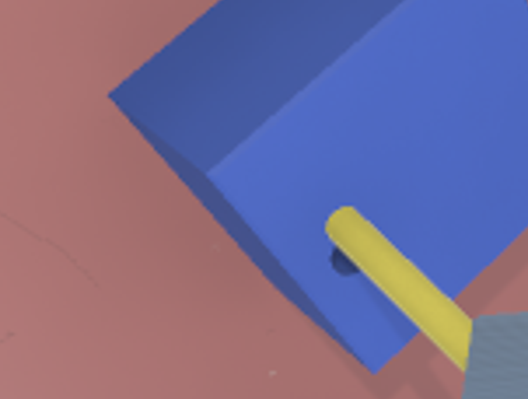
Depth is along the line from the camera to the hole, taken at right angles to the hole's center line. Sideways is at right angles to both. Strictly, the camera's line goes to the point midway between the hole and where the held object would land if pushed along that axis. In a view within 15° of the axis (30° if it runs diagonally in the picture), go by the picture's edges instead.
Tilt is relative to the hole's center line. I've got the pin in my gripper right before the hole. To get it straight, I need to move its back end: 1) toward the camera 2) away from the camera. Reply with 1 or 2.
1
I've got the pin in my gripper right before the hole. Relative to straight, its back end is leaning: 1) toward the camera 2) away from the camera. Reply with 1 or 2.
2
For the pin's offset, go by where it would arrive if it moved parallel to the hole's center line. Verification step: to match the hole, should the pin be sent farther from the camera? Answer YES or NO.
YES
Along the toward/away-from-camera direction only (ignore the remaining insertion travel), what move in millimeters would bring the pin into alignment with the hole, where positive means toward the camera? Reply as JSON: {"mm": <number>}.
{"mm": -6.7}
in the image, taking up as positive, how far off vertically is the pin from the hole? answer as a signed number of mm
+3.0 mm
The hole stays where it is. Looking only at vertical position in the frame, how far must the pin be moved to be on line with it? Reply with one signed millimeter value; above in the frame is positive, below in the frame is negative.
-3.0 mm
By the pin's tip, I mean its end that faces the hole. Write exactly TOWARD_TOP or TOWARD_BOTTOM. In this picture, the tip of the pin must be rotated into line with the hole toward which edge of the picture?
TOWARD_BOTTOM
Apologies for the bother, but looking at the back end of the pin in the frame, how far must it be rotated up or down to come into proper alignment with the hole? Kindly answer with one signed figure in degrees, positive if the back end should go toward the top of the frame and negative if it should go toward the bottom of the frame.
+6°
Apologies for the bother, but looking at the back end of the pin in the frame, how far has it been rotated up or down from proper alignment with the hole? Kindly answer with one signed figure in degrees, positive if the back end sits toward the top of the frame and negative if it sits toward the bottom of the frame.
-6°
